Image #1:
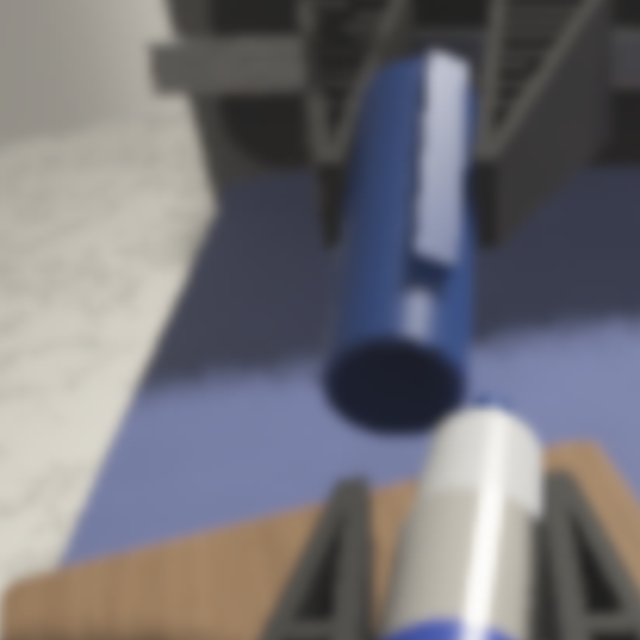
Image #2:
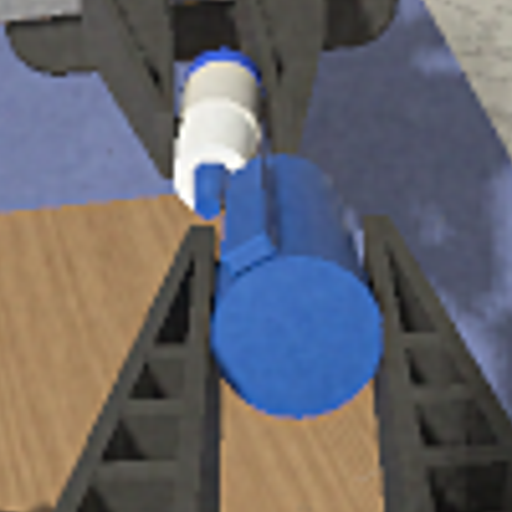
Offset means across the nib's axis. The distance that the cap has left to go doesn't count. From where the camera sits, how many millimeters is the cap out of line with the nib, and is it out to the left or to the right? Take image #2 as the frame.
11 mm, to the right
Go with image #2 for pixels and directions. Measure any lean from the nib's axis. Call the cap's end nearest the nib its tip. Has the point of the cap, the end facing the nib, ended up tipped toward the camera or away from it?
Away from it
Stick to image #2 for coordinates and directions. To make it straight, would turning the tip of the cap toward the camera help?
Yes
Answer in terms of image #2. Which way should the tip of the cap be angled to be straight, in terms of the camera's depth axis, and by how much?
Toward the camera, 14.2°
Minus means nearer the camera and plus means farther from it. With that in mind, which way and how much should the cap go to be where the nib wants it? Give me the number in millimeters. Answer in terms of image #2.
+2 mm
